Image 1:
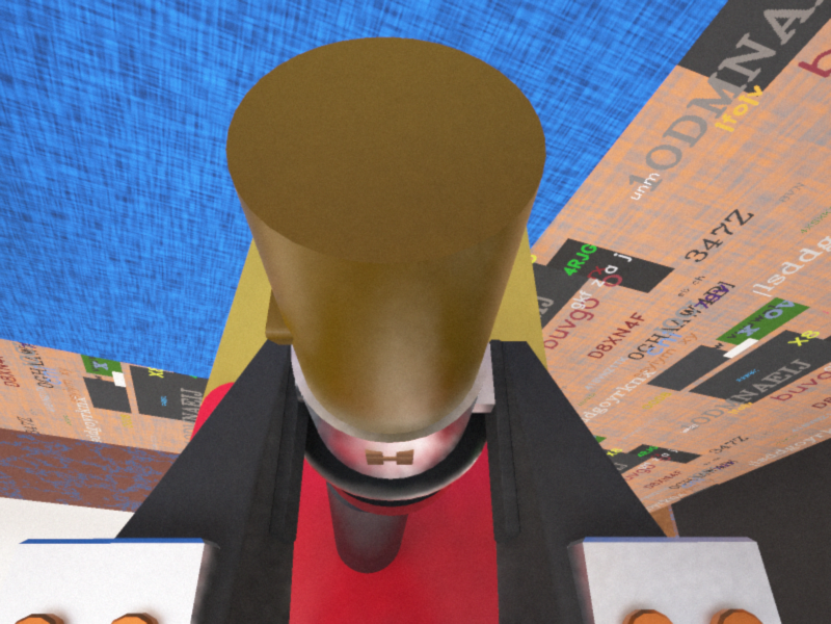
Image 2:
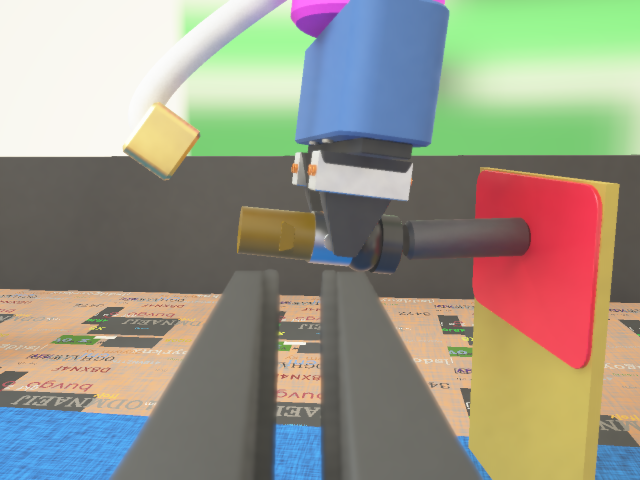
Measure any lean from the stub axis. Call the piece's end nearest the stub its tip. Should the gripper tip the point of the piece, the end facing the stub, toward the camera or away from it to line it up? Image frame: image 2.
Toward the camera

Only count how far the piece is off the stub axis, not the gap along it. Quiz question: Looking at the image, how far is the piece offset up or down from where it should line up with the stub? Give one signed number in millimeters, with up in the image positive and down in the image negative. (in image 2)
-2.2 mm

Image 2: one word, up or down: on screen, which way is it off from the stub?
down

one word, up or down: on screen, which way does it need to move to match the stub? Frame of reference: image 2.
up

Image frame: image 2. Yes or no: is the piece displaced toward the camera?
No

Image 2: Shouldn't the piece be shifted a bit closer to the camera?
Yes

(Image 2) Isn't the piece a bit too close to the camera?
No

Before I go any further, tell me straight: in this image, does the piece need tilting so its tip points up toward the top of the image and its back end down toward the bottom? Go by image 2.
Yes

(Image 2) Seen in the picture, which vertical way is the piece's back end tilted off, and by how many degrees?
Up, 7°

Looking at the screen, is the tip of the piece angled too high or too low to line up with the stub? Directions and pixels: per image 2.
Too low
